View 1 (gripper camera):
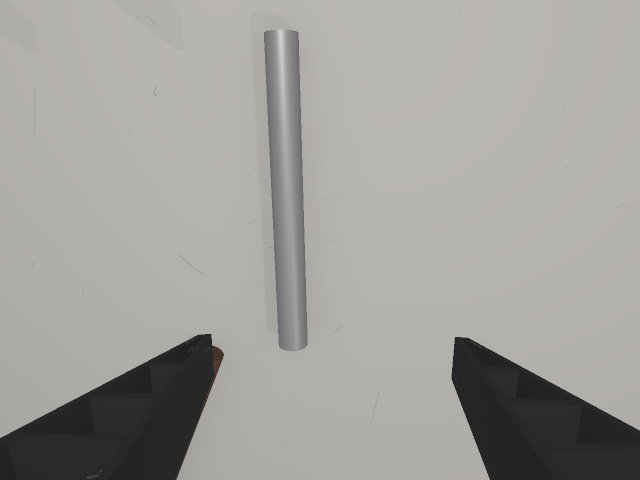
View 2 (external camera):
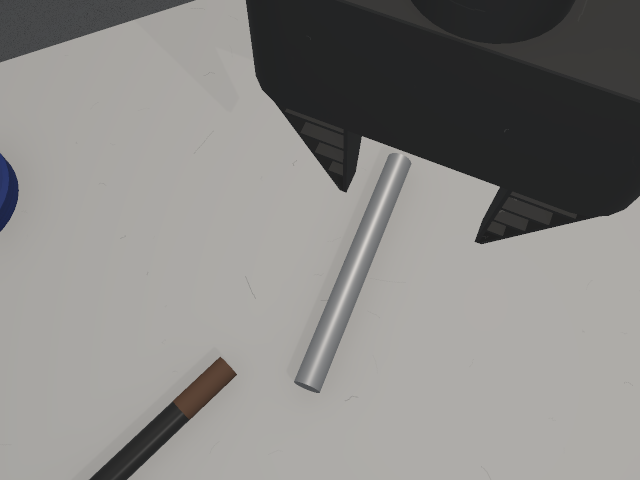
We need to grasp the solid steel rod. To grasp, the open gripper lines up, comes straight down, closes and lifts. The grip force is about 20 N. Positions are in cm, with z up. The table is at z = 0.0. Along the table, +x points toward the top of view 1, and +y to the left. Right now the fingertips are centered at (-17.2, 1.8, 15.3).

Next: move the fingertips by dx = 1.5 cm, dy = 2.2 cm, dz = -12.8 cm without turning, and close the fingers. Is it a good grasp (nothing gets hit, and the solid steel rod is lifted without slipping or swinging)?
No

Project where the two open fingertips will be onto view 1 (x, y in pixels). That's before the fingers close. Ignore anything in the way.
(232, 206) and (351, 207)
